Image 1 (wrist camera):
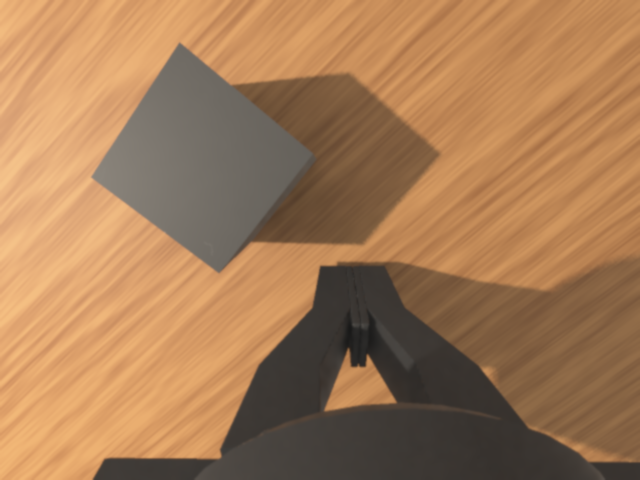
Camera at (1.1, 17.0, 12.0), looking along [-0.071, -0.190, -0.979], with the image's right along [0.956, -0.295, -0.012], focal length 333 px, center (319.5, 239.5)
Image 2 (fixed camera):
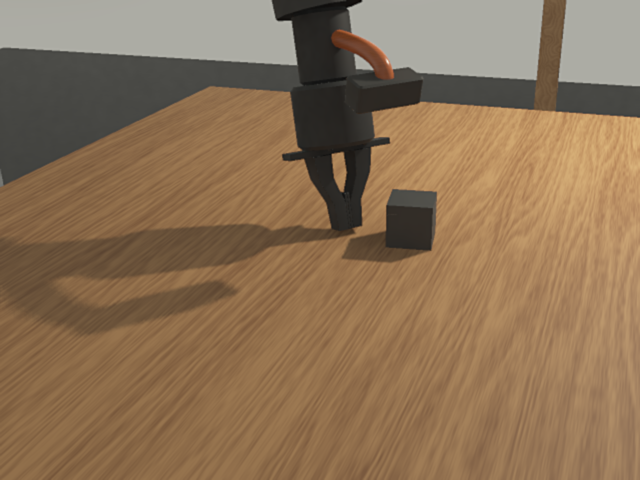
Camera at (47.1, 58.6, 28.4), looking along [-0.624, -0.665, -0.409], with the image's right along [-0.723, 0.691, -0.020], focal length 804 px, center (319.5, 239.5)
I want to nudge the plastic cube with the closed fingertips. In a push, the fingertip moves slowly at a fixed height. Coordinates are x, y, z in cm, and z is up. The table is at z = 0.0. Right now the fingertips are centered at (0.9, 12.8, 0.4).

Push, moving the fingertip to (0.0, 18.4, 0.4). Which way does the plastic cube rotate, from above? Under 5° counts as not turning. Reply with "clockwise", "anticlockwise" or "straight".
anticlockwise

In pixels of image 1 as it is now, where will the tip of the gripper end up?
(280, 140)

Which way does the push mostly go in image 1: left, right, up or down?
up

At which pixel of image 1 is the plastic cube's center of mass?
(224, 166)
